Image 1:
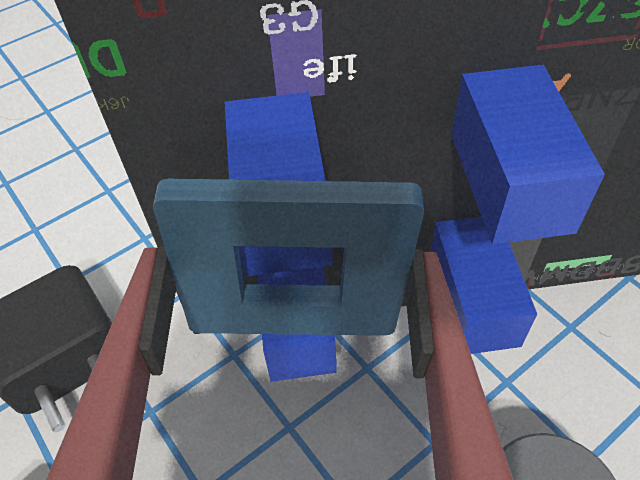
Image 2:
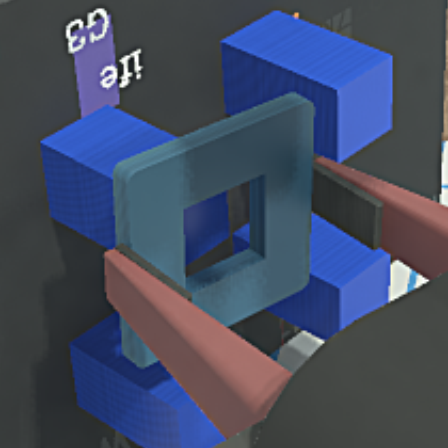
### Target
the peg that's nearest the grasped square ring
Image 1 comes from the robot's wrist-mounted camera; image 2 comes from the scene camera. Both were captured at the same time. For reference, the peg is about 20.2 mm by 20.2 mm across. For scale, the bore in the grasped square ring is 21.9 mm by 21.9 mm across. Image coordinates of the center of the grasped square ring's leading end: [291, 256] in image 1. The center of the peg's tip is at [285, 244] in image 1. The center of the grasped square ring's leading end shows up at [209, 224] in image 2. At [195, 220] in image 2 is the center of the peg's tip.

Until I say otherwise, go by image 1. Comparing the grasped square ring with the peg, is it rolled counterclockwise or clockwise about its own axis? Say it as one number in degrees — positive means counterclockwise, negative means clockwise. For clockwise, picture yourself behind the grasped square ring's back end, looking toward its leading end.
-3
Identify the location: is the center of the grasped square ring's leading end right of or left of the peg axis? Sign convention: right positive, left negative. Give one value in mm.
1
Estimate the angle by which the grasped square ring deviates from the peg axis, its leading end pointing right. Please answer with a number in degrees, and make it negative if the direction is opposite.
8
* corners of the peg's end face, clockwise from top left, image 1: [231, 221], [330, 208], [332, 265], [245, 276]
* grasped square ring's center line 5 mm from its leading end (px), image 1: [290, 276]
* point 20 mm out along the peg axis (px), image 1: [295, 325]
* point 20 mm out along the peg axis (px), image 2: [264, 255]
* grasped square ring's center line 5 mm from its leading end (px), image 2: [224, 234]
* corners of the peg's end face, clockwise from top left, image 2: [157, 202], [224, 160], [229, 236], [165, 280]
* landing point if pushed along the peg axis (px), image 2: [198, 218]
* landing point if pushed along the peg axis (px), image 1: [290, 244]
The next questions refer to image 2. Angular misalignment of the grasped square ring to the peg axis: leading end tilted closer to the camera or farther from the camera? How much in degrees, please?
farther, 5°
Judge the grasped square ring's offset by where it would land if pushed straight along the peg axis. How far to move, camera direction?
1 mm toward the camera.
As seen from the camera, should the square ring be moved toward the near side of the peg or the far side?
near
